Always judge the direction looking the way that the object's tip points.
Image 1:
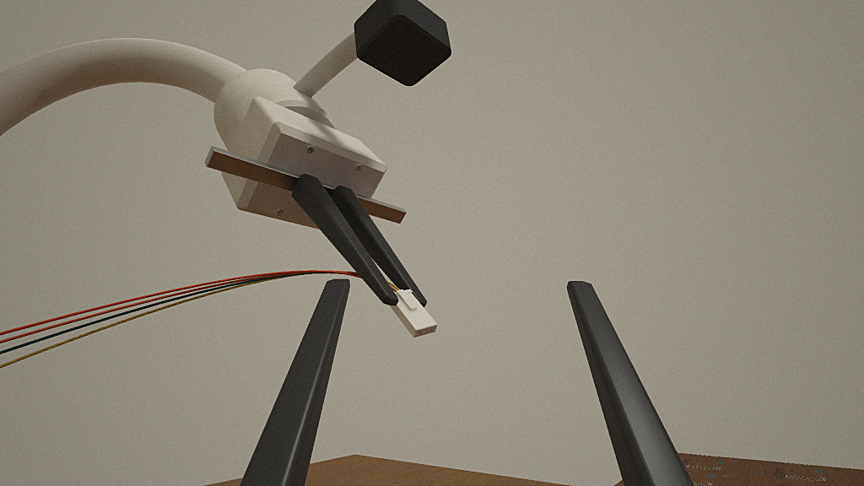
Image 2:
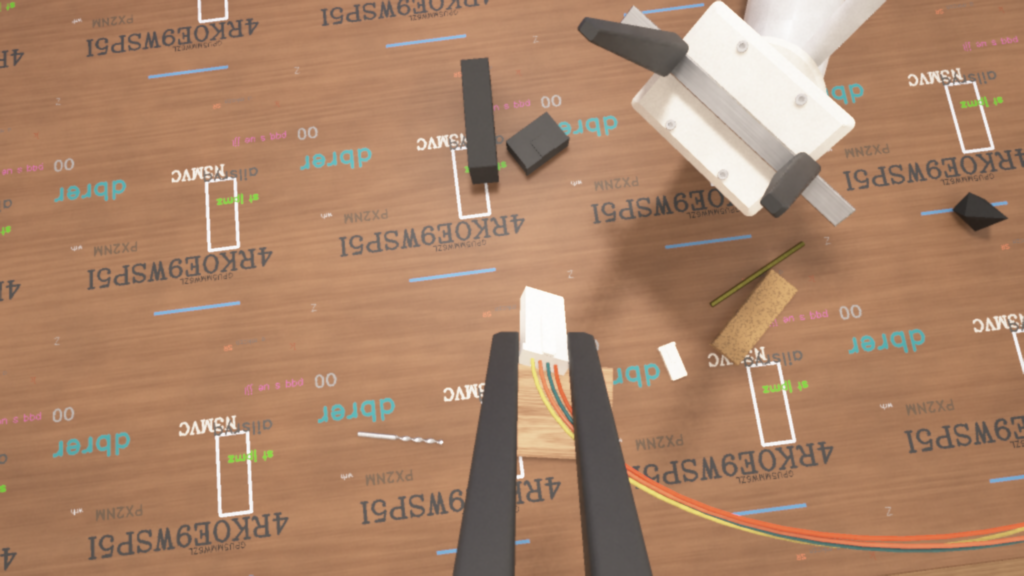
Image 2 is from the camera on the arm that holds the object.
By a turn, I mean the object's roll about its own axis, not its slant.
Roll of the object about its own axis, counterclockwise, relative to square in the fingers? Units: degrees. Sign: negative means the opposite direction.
-20
